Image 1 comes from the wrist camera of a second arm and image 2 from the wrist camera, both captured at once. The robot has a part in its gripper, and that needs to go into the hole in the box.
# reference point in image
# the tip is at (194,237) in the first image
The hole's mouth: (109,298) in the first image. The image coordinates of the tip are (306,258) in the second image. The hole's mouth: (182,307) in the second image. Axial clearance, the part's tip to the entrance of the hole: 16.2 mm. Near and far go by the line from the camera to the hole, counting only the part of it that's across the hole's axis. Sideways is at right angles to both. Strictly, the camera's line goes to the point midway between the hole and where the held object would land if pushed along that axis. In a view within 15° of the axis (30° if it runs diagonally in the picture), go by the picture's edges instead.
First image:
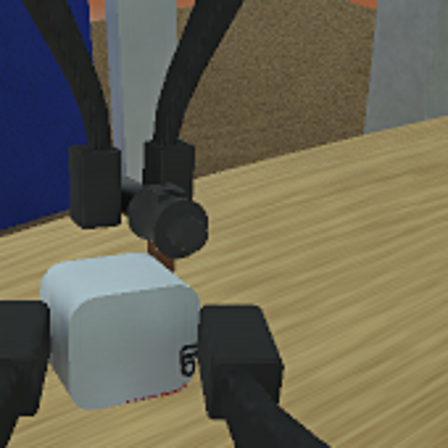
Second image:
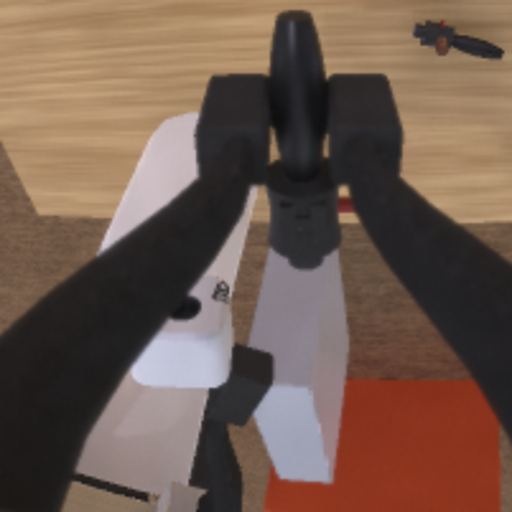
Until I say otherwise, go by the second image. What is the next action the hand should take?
Swing the part's tail end 2° right, pivoting on its tip. Move the part 24.2 mm left and 6.0 mm to the far side. Then guide it straight in.
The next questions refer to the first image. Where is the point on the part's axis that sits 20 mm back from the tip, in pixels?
(150,210)
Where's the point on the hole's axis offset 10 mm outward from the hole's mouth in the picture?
(89,278)
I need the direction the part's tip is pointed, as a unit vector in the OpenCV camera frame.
[0.40, 0.44, -0.80]
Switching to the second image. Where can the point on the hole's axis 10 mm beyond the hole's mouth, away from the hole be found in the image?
(177,271)
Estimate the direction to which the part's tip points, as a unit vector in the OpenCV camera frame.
[0.06, 0.86, 0.50]
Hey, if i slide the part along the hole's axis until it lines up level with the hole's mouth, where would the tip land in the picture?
(305,320)
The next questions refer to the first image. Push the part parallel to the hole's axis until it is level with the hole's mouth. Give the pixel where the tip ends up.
(235,265)
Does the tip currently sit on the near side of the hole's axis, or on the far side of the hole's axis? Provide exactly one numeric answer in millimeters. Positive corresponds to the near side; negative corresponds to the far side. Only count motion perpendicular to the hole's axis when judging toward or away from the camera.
-16.3
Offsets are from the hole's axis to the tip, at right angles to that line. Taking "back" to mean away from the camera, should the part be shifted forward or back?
forward
